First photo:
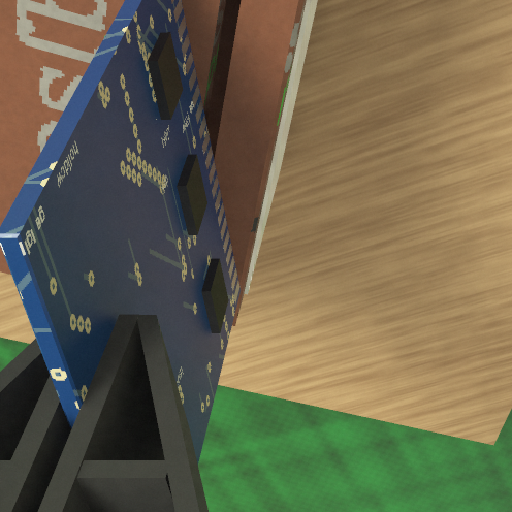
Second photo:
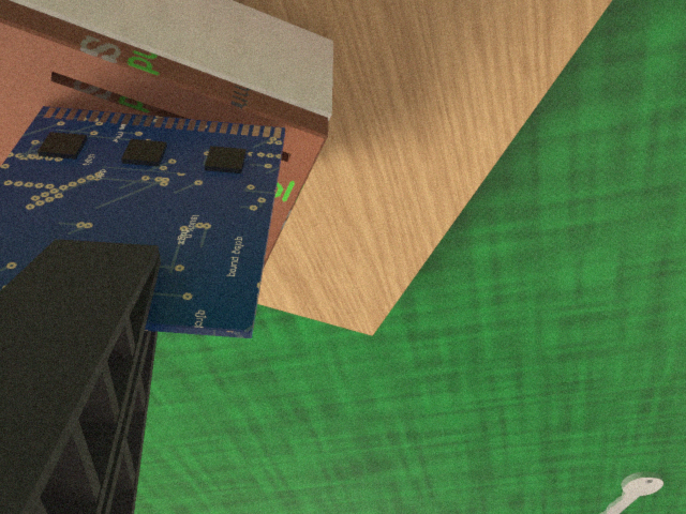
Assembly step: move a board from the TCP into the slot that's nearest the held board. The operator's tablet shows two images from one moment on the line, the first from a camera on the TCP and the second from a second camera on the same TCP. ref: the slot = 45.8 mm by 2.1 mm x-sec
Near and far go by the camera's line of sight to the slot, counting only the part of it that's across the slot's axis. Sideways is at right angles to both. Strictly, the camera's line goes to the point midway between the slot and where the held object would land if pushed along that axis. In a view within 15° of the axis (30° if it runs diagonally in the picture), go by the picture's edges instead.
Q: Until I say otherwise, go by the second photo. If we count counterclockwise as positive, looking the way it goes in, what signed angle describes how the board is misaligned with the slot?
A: 18°
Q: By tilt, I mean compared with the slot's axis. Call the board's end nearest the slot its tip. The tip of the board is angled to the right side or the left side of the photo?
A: It is angled to the right side.
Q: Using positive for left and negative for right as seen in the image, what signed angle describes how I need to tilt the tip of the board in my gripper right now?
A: 2°
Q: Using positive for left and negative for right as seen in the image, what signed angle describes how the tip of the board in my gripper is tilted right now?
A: -2°
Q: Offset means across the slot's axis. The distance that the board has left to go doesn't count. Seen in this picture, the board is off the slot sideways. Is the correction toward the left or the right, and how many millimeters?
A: Toward the right, 1.7 mm
